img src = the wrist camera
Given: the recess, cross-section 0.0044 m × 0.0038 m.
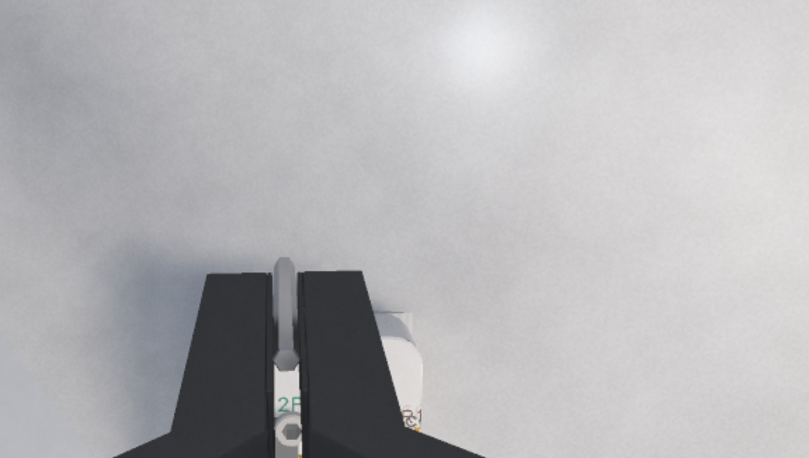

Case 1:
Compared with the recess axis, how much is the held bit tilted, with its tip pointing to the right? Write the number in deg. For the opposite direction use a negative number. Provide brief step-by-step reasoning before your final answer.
Tip at (284, 265)
30 mm back along its center line: (285, 319)
If it were straight, that would be at (285, 319)
The difference has a component of 0.0 px to the right
At about 6.84 px/mm, that's 0.0 / 6.84 = 0.0 mm
Its back end leans asin(0.0 / 30) = 0° that way
Answer: 0
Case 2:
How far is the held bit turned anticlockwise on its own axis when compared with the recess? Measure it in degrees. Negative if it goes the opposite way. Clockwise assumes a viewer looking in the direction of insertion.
0
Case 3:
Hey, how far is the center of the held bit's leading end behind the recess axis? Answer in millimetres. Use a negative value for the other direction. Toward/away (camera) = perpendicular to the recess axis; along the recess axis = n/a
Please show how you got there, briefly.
Tip at (284, 265), recess at (291, 431)
Gap along the axis ≈ 14.6 mm
Pushed straight in, it lands at (283, 246)
Its miss has a component of 185.3 px toward the viewer
Scale that way ≈ 4.5 px/mm
Offset = 185.3 / 4.5 = 41.2 mm
Answer: -41.2
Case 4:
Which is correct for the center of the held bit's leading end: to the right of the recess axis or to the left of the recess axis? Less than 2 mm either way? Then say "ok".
ok
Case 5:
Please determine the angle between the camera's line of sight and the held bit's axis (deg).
15
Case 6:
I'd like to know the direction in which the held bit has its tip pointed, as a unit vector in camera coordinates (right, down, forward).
[-0.02, -0.28, 0.96]
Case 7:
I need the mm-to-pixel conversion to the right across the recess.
4.6
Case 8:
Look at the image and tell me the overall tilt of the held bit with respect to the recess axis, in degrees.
0
